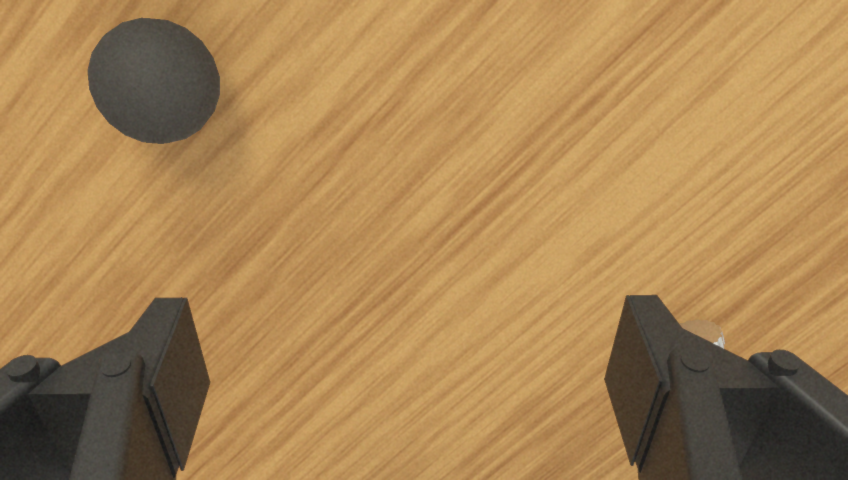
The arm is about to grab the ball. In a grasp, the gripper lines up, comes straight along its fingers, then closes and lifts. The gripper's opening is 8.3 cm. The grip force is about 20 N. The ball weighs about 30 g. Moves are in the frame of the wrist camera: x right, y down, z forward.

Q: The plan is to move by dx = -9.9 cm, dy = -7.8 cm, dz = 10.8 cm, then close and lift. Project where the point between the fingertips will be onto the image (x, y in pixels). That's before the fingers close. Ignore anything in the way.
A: (142, 80)

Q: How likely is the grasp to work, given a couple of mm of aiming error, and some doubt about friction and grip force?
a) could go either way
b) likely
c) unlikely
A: a

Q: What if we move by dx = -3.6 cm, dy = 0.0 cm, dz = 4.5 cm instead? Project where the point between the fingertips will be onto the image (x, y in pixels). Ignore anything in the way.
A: (276, 315)

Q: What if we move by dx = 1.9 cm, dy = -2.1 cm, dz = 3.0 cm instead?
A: (486, 237)

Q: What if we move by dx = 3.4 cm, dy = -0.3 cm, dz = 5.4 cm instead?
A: (532, 301)
